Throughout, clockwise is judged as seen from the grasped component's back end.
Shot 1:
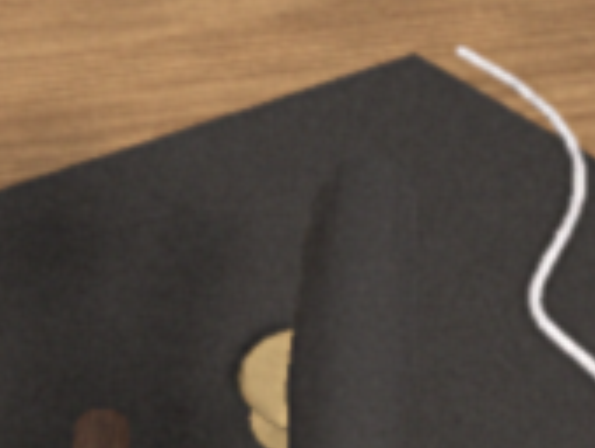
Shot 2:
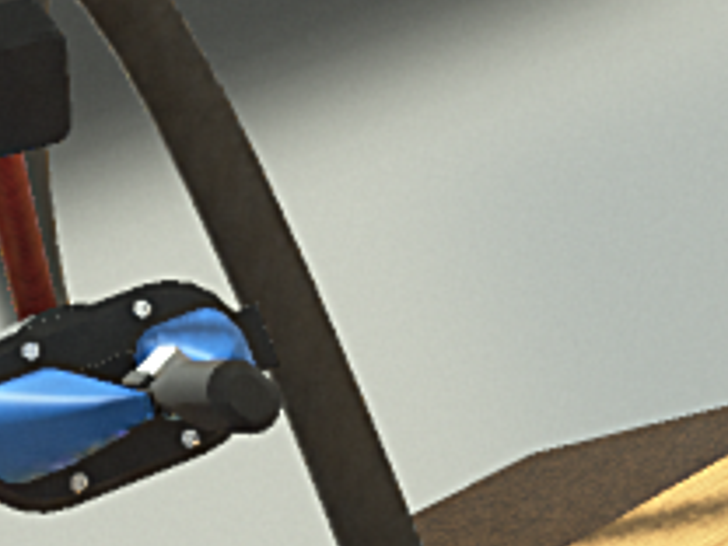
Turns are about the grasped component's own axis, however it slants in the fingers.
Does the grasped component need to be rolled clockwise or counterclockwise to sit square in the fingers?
Counterclockwise
